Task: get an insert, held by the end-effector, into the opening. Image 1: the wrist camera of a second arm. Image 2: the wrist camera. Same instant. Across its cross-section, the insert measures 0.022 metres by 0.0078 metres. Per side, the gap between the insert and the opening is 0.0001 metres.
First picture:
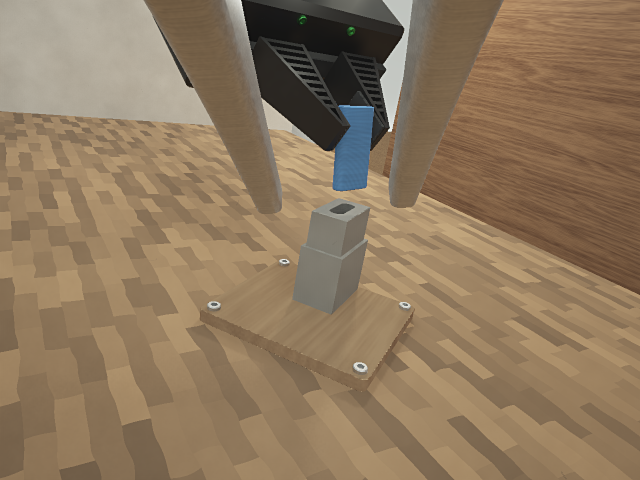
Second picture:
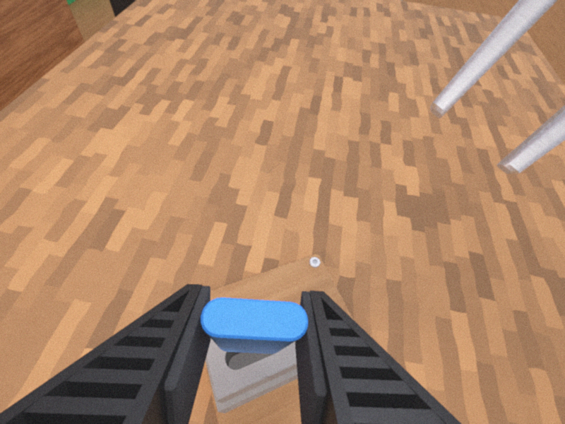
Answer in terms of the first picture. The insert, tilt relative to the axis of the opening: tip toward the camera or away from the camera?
toward
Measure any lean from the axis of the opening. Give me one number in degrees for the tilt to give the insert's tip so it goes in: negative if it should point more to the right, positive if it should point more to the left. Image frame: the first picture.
+6°
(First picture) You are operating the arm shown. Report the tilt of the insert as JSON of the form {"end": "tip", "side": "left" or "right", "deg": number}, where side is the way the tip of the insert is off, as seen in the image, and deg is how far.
{"end": "tip", "side": "right", "deg": 6}
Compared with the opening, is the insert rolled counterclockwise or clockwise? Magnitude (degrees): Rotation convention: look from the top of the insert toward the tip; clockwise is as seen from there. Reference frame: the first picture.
24° clockwise
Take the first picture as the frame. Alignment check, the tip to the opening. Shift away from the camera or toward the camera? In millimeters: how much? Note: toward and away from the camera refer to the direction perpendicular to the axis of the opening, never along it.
0.9 mm toward
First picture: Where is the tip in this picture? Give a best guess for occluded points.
x=349, y=188
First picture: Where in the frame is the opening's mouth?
x=342, y=208
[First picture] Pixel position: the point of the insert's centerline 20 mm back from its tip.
x=352, y=150
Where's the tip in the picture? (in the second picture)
x=250, y=339
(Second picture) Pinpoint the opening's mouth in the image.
x=255, y=348
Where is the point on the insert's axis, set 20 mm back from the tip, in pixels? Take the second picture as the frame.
x=252, y=332
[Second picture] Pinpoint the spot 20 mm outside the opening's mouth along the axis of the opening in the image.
x=256, y=335
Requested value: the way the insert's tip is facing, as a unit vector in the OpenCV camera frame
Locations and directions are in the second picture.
[-0.12, 0.48, 0.87]
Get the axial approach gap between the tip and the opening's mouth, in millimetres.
11.3
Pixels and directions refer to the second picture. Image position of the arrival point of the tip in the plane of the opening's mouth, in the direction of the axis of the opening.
x=250, y=346
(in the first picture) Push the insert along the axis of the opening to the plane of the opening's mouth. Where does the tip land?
x=345, y=208
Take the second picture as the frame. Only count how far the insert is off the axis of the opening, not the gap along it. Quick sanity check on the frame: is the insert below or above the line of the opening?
Above
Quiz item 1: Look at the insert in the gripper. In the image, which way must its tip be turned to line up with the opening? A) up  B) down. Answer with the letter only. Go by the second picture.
B
